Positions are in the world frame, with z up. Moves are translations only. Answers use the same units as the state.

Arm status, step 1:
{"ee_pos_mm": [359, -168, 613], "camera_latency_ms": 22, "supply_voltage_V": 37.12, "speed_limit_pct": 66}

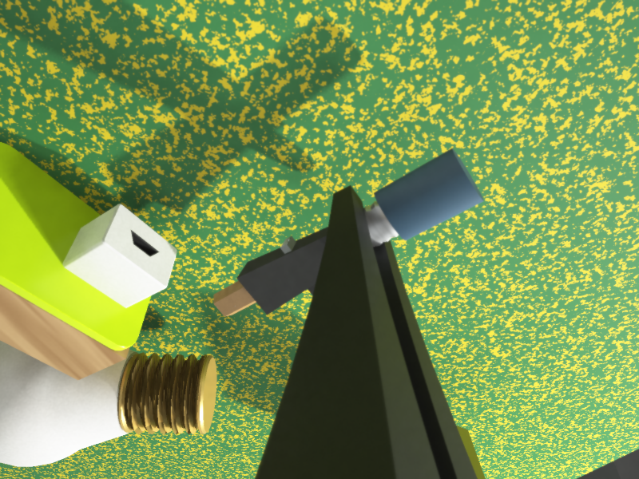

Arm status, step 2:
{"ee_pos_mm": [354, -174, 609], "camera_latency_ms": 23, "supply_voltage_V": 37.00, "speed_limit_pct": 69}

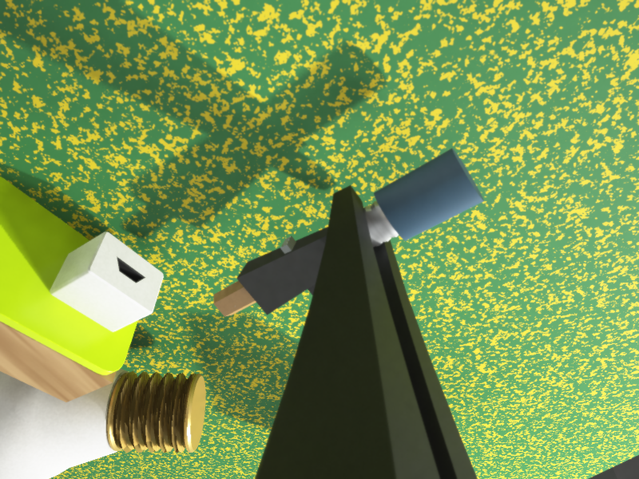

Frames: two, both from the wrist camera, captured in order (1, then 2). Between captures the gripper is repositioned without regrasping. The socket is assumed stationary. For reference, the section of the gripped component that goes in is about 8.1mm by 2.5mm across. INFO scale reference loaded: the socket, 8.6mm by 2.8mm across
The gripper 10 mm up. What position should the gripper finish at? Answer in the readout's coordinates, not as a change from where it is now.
[354, -174, 619]
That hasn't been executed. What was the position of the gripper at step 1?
[359, -168, 613]
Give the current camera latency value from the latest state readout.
23 ms
